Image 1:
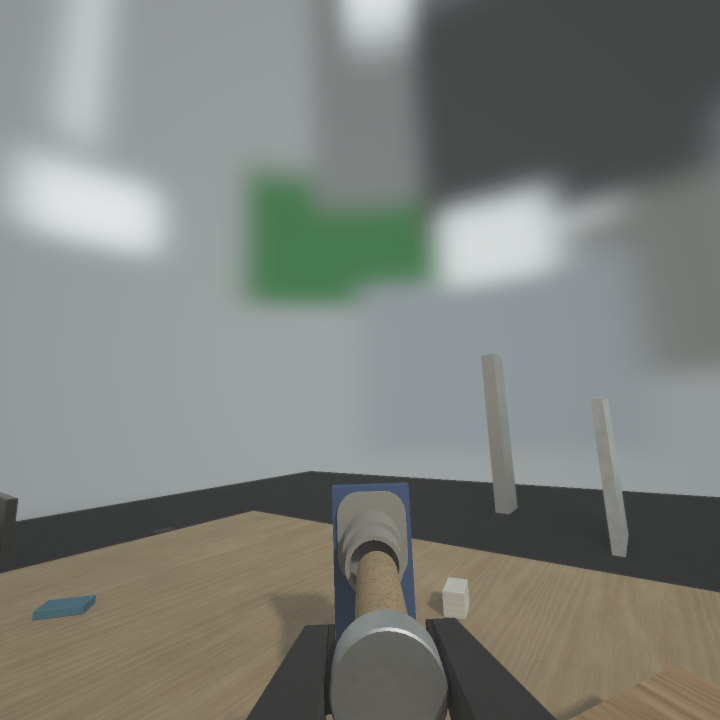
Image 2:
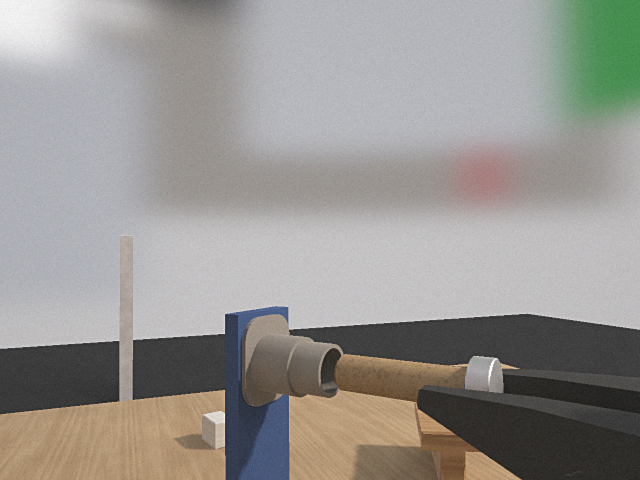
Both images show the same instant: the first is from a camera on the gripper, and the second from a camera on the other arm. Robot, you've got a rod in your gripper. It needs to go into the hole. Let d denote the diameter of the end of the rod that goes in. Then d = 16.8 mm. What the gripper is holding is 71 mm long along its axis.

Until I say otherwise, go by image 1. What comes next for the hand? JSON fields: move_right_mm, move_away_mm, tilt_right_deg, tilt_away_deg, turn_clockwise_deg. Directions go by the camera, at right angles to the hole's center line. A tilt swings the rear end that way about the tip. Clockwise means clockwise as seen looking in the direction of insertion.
{"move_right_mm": -0.9, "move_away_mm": -0.2, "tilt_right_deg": 0, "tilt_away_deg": 0, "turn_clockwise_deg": 0}

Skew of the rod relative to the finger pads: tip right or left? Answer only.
Right

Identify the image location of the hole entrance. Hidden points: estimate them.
(374, 566)

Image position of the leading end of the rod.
(376, 571)

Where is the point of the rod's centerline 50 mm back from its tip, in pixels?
(383, 640)

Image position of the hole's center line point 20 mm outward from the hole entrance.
(375, 587)

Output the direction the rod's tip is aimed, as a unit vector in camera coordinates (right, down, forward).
[0.01, 0.17, 0.99]

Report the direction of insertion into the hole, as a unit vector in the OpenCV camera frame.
[0.01, 0.17, 0.99]

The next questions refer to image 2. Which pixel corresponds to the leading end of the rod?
(341, 371)

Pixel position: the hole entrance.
(332, 370)

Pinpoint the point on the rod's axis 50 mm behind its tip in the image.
(444, 385)

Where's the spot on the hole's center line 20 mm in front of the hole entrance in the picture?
(369, 375)

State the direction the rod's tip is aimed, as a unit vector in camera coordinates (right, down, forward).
[-0.85, 0.02, 0.53]

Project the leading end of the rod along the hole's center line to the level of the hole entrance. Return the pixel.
(333, 370)

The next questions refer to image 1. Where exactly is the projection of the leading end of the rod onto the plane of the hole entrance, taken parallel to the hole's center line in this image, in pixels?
(376, 567)

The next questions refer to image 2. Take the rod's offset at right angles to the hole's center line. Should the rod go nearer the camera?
Yes

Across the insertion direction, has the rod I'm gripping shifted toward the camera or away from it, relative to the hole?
It has shifted away from the camera.
